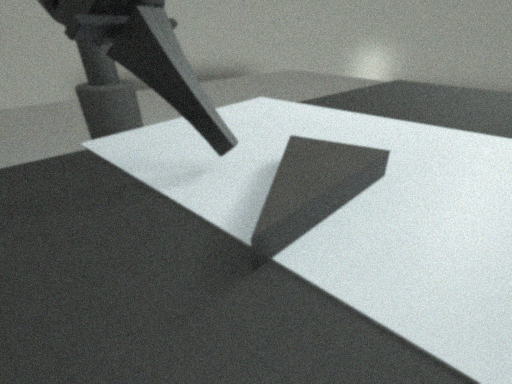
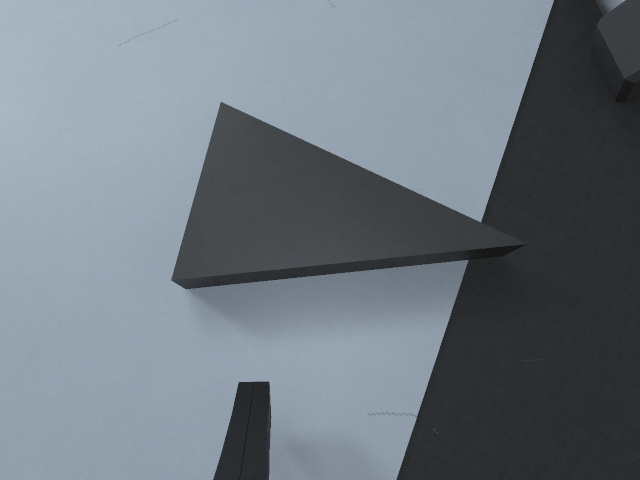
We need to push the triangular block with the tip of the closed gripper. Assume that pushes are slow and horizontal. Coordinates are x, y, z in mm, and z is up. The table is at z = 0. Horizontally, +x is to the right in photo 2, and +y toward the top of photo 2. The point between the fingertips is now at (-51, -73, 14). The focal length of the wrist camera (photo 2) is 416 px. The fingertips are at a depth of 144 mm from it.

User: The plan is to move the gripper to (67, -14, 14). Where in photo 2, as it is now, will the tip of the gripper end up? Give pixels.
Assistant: (559, 236)

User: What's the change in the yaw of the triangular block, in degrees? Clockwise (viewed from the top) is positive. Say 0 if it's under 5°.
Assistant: 0

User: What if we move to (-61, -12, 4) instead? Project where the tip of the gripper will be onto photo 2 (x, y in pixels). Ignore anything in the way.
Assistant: (239, 235)
